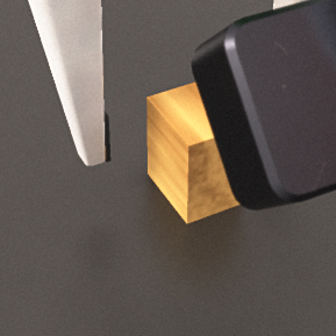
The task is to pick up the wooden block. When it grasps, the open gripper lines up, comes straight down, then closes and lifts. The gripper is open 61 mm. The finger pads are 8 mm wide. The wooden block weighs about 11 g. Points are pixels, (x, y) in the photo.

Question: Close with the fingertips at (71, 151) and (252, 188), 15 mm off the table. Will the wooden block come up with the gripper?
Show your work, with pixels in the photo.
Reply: Way in: clear.
The fingers overlap it by 18 mm from their tips.
They meet a corner or a slope.
That's too steep for friction to hold.
Answer: No.
